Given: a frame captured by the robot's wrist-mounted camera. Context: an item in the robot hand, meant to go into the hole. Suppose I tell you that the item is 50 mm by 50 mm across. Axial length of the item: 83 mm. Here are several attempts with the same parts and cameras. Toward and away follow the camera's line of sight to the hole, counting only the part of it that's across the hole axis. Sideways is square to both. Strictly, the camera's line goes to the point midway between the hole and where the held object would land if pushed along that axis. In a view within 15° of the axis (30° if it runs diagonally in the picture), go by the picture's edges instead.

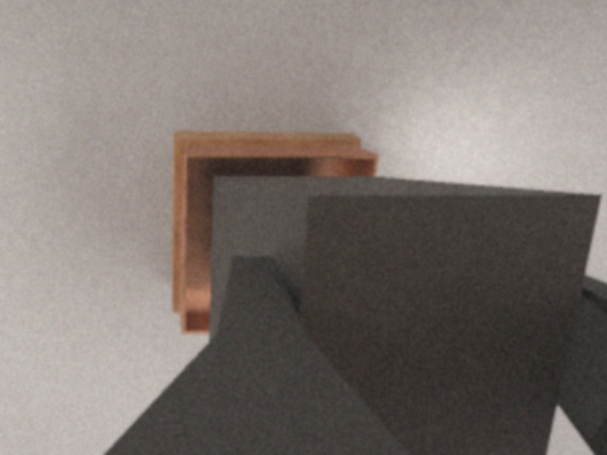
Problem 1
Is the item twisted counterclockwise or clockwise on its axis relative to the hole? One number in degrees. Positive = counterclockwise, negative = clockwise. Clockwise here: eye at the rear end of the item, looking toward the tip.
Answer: 0

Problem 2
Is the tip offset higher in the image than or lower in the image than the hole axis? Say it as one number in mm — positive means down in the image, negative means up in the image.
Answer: -0.6

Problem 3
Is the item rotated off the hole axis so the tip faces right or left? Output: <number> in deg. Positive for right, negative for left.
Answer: -5

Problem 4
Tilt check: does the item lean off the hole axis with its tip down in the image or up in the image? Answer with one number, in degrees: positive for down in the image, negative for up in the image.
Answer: +7
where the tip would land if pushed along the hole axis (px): (282, 248)

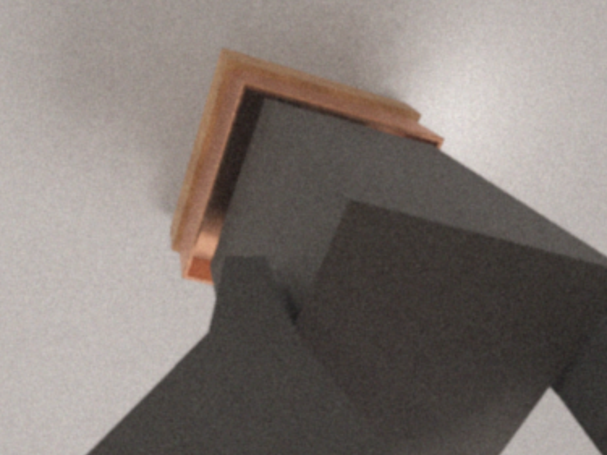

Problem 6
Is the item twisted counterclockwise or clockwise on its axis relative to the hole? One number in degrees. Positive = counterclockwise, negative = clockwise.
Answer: 0

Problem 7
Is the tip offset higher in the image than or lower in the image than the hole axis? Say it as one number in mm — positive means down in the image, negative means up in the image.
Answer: -2.3

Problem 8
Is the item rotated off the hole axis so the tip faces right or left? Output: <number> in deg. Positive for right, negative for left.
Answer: 0

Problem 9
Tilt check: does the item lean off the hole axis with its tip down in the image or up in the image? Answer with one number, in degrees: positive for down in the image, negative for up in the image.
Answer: 0
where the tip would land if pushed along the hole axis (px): (314, 205)

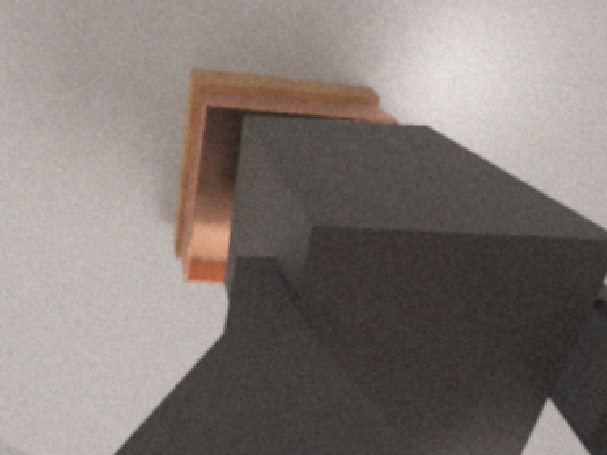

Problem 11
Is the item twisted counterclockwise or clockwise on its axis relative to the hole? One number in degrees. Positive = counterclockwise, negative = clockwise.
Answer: +2

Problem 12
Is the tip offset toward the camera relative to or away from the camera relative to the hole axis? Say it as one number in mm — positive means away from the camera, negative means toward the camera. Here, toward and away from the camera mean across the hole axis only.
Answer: -2.8

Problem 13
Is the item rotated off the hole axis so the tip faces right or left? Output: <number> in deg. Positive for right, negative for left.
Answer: 0

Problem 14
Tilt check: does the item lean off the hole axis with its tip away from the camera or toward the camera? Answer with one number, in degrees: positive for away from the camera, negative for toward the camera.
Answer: 0
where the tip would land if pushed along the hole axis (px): (302, 185)

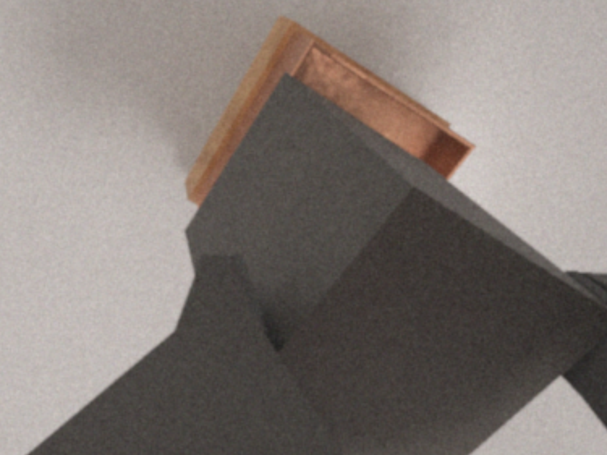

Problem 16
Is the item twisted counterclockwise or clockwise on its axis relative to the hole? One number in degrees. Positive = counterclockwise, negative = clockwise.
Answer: -1

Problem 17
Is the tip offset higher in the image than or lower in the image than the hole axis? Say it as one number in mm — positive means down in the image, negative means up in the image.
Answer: -0.6

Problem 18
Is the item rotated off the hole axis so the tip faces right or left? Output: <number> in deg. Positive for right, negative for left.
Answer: -3

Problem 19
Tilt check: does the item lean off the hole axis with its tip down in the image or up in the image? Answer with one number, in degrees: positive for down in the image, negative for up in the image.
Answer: -3
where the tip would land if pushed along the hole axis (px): (294, 184)

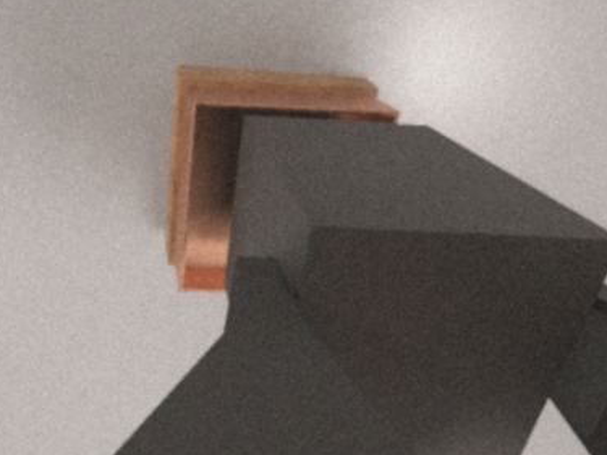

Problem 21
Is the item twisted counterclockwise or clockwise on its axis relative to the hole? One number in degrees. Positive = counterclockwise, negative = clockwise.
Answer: 0

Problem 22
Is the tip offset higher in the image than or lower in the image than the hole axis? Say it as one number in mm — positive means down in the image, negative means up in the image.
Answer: -3.6

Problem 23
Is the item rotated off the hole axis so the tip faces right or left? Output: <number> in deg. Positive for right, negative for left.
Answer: +2

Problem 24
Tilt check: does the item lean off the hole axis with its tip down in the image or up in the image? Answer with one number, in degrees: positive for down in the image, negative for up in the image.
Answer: 0
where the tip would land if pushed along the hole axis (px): (308, 197)
